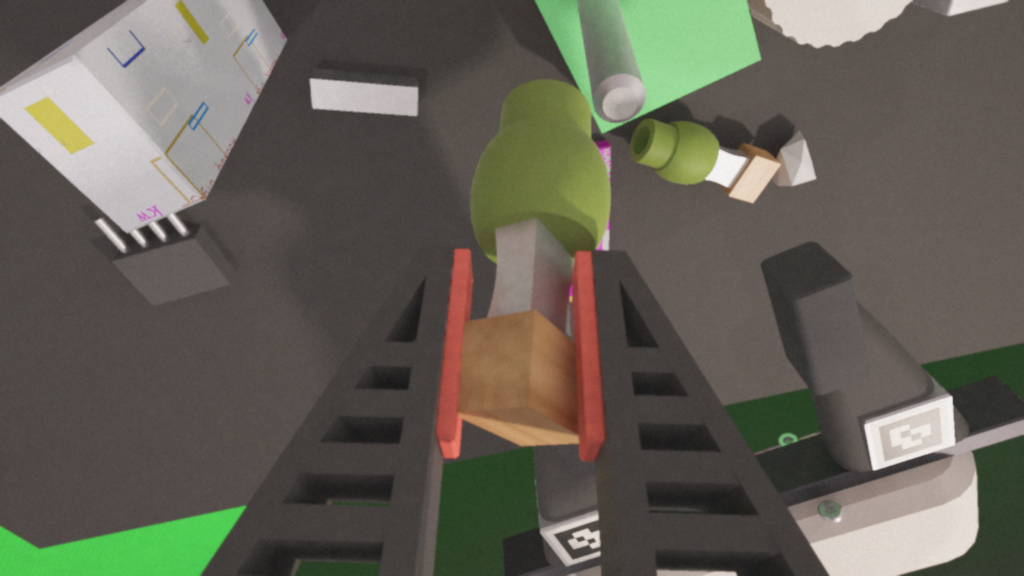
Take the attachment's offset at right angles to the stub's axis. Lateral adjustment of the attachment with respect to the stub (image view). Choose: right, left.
Right
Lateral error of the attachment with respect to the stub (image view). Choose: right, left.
Left
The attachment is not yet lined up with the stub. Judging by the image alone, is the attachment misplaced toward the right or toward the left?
Toward the left
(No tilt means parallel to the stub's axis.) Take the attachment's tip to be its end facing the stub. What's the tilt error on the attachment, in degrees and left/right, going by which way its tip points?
7° right
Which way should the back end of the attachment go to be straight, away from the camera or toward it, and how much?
Toward the camera, 14 degrees.
